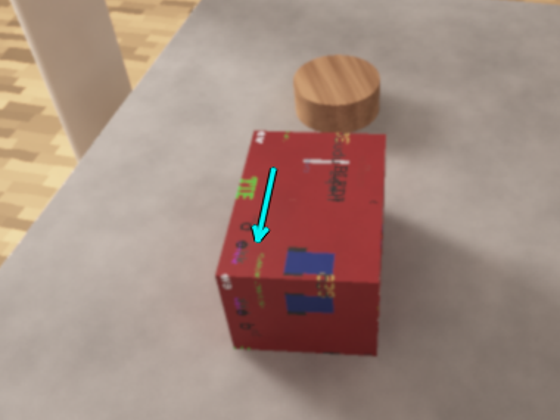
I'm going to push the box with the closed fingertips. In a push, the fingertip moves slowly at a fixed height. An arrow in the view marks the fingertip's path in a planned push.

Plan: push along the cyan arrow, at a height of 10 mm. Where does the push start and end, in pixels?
From (273, 169) to (257, 239)

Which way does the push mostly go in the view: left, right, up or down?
down

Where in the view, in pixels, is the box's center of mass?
(312, 238)

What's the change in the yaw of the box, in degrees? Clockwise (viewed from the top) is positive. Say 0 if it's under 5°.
-32
